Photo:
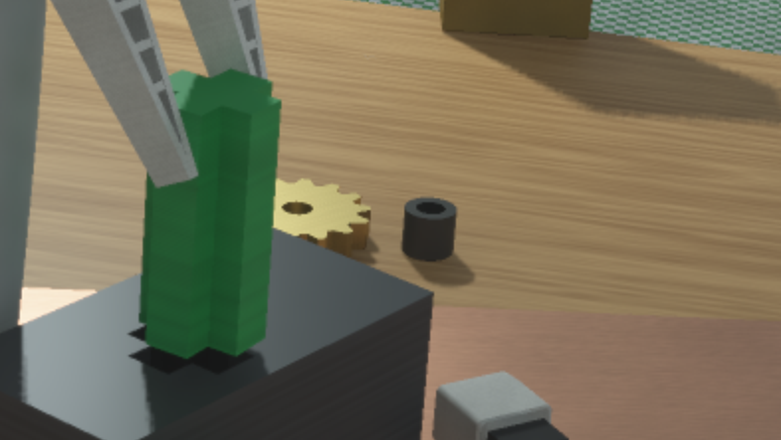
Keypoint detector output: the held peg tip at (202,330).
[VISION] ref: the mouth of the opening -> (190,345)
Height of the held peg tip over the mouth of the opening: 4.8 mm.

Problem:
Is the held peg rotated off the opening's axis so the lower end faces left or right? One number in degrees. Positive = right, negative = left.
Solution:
0
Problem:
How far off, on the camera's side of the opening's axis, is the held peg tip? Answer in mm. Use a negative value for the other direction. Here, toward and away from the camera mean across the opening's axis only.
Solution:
2
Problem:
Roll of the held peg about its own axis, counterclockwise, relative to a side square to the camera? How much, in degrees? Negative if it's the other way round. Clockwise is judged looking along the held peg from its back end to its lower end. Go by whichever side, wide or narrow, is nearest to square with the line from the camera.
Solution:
-35
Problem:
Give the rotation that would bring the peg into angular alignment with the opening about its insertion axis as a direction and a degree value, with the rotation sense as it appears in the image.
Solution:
clockwise 7 deg
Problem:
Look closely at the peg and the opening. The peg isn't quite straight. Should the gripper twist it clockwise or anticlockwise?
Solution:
clockwise
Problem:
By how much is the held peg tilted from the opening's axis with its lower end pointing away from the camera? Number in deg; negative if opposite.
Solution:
0
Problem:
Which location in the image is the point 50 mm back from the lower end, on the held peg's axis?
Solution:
(214,117)
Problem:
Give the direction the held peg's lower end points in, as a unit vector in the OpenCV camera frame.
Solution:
[-0.11, 0.94, 0.31]
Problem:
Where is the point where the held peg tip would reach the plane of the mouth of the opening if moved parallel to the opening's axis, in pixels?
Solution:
(200,349)
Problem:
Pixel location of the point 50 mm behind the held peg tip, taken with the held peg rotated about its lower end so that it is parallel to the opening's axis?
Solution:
(214,117)
